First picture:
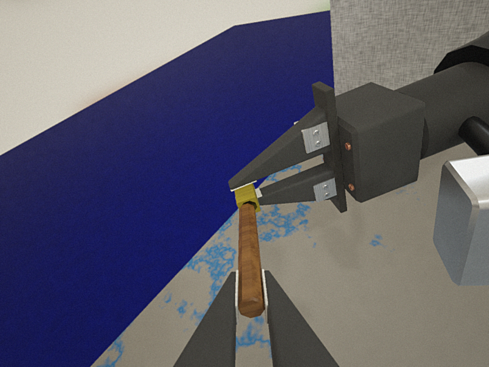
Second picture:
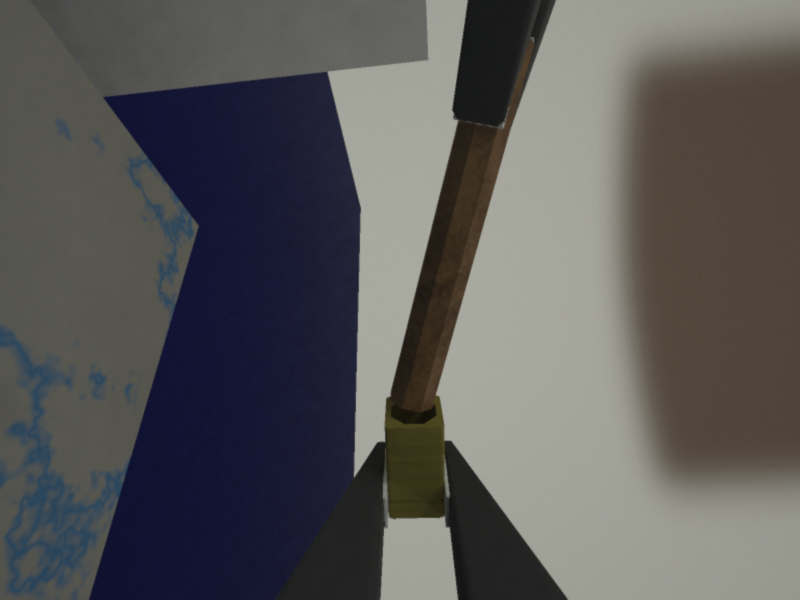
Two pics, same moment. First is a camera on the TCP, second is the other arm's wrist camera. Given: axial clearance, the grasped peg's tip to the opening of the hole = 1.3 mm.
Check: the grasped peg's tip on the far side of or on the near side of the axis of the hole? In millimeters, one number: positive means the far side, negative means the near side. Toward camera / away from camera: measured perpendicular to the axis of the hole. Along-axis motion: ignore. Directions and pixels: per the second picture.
+1.6
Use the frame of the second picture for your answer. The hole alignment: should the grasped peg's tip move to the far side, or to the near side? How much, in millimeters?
1.6 mm to the near side
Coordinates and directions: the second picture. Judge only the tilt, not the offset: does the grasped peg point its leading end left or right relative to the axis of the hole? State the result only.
Left
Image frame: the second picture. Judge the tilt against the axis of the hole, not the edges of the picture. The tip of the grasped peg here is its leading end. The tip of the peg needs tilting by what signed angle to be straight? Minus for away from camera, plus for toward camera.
-2.4°
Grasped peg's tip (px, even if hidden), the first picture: (247, 210)
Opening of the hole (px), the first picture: (248, 207)
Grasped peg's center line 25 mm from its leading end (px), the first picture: (248, 231)
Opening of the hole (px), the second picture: (413, 410)
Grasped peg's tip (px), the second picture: (410, 402)
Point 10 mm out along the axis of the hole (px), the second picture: (412, 372)
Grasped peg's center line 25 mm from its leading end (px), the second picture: (436, 303)
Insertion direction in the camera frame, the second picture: [0.03, 0.95, 0.30]
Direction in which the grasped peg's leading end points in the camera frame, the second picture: [-0.22, 0.94, 0.26]
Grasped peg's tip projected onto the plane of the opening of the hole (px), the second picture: (410, 407)
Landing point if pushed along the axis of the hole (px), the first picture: (247, 208)
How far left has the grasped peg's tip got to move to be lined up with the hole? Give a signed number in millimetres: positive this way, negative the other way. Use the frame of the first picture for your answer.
-1.5
